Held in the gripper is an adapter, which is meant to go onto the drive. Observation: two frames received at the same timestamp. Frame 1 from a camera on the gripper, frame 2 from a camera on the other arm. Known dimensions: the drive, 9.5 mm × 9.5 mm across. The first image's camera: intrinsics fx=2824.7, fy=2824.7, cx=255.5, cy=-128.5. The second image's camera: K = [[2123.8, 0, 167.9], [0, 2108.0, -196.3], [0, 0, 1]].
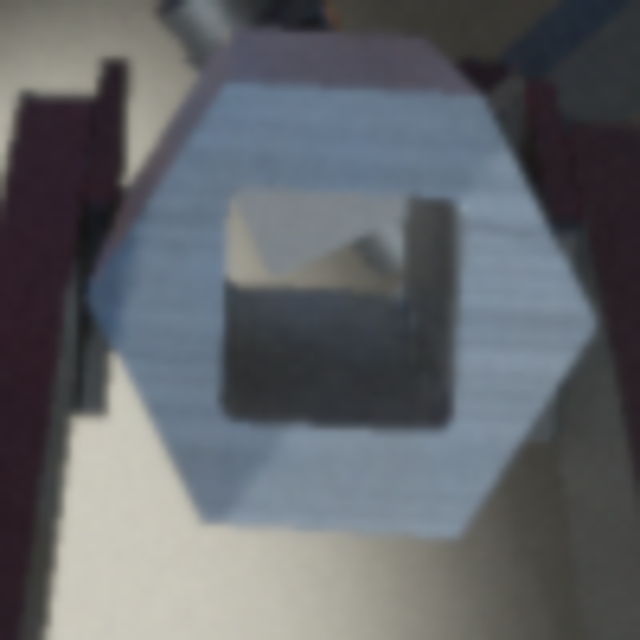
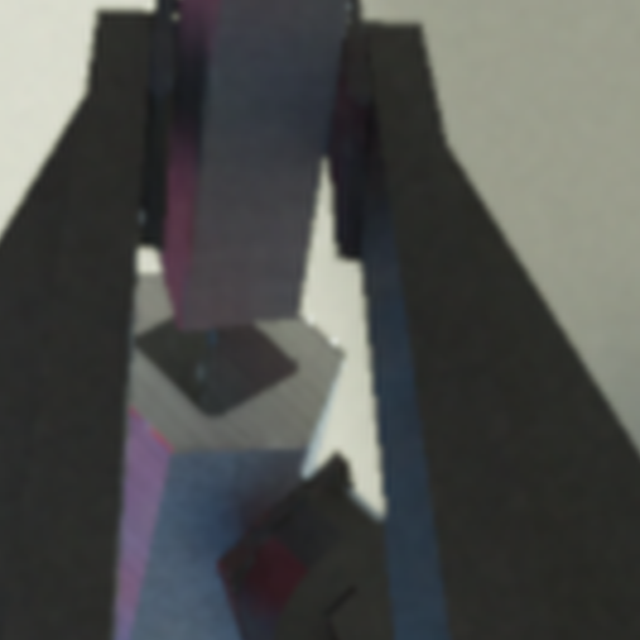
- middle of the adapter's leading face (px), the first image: (317, 198)
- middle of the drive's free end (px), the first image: (310, 173)
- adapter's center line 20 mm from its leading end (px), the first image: (328, 248)
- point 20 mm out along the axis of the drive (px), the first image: (330, 243)
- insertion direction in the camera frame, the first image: [-0.03, -0.07, 1.00]
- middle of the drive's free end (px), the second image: (226, 279)
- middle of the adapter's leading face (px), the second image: (215, 354)
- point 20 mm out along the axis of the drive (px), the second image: (202, 458)
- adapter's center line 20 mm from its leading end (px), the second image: (176, 528)
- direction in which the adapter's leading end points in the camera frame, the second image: [0.15, -0.85, -0.51]
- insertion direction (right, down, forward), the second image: [0.08, -0.85, -0.53]
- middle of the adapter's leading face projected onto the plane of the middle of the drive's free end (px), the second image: (225, 278)
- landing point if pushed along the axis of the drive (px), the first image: (309, 172)
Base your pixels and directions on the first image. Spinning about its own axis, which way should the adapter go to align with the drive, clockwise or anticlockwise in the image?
It should go anticlockwise.
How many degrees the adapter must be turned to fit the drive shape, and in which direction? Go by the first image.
28° counterclockwise
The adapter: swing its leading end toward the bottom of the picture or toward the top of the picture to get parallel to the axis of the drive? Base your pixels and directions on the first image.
up
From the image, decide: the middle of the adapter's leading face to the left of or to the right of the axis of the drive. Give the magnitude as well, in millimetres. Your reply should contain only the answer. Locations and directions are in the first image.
0.0 mm
